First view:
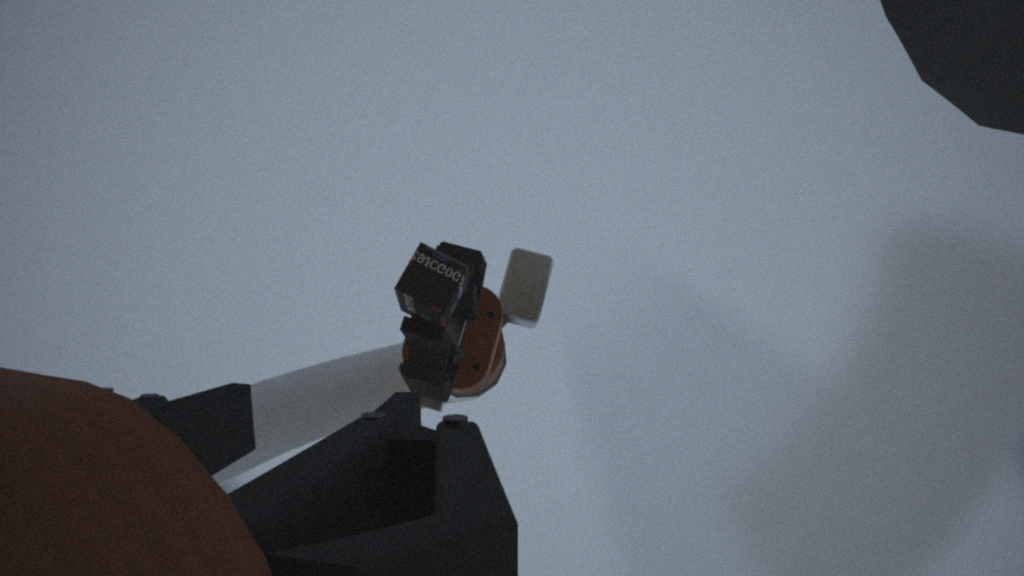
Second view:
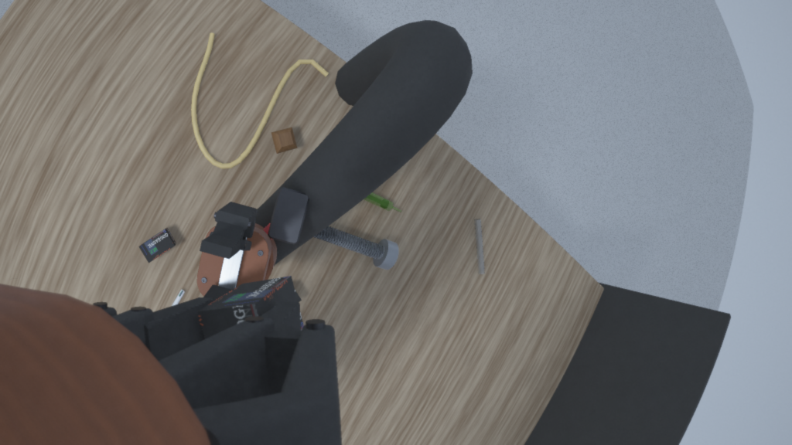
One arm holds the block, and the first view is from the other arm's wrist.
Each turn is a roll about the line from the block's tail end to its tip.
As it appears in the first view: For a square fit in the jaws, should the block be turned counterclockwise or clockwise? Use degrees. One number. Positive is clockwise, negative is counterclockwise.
-11
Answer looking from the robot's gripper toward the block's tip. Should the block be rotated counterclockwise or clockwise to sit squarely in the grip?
clockwise
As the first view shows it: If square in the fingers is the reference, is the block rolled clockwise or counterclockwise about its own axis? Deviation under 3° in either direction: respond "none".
clockwise
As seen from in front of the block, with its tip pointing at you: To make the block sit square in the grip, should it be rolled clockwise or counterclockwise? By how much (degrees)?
counterclockwise, 11°
